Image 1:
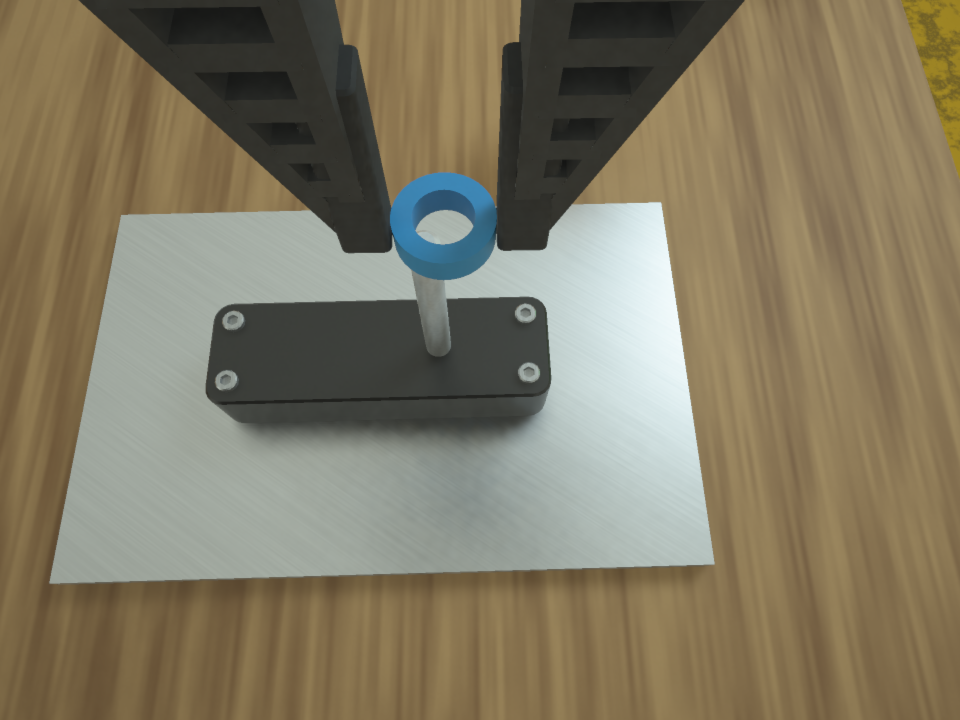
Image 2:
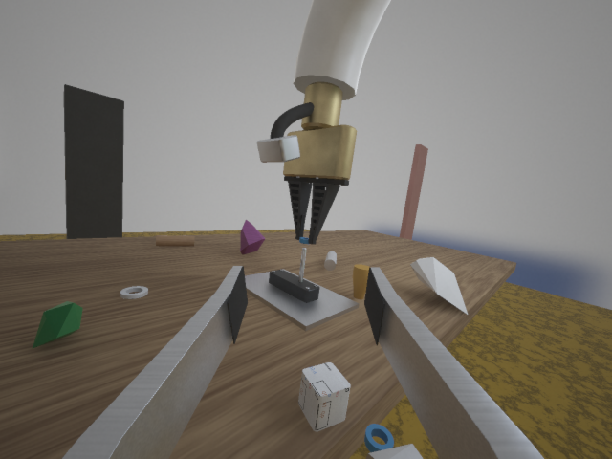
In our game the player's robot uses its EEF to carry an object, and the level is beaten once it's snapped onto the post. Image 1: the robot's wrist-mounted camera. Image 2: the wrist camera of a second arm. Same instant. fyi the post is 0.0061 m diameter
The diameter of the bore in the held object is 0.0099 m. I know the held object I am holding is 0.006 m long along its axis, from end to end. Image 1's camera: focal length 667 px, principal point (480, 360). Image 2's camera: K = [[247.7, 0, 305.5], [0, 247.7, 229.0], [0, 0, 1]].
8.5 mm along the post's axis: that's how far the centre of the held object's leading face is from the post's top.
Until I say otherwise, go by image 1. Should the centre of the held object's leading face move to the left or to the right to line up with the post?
Left
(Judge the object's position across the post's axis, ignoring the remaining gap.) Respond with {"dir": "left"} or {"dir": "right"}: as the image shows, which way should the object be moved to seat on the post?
{"dir": "left"}
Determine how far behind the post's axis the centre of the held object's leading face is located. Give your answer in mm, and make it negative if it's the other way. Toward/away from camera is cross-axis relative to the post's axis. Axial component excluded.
-4.6
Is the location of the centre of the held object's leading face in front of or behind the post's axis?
In front
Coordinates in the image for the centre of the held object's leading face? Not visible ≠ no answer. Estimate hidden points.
(445, 236)
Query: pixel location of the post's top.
(423, 241)
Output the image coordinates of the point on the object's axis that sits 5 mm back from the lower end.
(443, 218)
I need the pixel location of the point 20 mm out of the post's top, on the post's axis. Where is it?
(412, 170)
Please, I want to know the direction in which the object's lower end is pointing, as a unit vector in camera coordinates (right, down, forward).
[0.00, 0.37, 0.93]
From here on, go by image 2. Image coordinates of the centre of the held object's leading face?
(305, 242)
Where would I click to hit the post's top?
(304, 248)
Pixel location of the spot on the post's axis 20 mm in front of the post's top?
(306, 233)
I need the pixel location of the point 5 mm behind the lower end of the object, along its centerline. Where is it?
(305, 239)
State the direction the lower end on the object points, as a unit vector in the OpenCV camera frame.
[-0.12, 0.98, 0.14]
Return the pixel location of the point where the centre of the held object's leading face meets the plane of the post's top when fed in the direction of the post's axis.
(304, 248)
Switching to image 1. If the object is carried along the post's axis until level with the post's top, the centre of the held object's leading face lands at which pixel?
(447, 262)
